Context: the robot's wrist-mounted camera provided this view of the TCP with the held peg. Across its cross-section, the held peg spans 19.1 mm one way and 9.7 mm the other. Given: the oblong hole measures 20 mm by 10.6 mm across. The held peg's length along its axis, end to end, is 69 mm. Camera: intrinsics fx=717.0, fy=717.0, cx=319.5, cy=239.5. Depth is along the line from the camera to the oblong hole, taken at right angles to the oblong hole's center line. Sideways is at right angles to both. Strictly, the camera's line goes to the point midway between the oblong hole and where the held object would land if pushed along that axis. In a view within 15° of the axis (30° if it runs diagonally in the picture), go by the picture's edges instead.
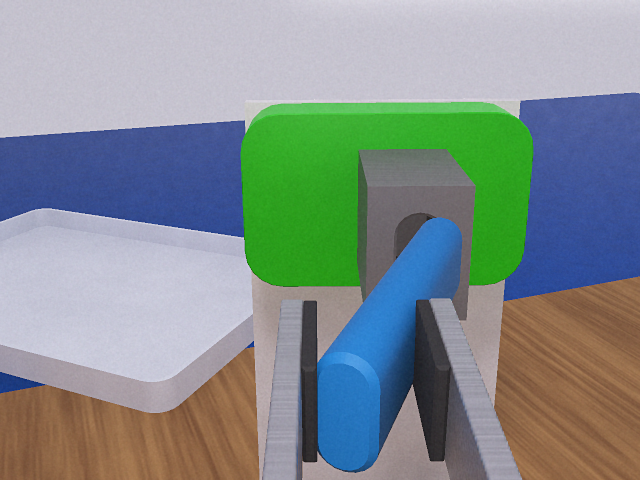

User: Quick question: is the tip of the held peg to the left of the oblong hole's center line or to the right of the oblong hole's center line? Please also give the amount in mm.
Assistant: 4.4 mm right

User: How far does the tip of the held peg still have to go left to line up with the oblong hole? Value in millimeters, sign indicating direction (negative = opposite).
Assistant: 4.4

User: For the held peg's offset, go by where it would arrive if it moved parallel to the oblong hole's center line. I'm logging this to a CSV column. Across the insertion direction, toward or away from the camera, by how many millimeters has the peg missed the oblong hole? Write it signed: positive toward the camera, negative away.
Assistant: 1.9

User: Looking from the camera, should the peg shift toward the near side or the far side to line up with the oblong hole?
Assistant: Far side

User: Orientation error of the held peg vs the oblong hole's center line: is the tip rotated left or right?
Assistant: right

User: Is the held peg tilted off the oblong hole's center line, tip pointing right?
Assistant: yes

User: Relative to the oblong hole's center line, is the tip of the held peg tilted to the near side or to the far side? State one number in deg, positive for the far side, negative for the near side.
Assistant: 9

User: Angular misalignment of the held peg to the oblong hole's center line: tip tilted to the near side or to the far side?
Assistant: far side

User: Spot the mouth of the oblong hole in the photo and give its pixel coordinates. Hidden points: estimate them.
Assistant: [418, 255]

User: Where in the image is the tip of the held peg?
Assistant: [440, 257]

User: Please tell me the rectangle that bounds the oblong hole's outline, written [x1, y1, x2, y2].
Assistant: [396, 216, 441, 293]

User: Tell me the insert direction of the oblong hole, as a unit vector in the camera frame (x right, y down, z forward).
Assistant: [0.00, -0.33, 0.94]

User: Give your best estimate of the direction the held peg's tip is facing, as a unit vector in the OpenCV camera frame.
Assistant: [0.34, -0.30, 0.89]

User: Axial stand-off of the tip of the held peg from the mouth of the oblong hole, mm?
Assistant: 10.1 mm

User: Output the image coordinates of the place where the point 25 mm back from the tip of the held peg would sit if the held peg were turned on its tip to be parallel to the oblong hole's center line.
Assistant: [461, 303]
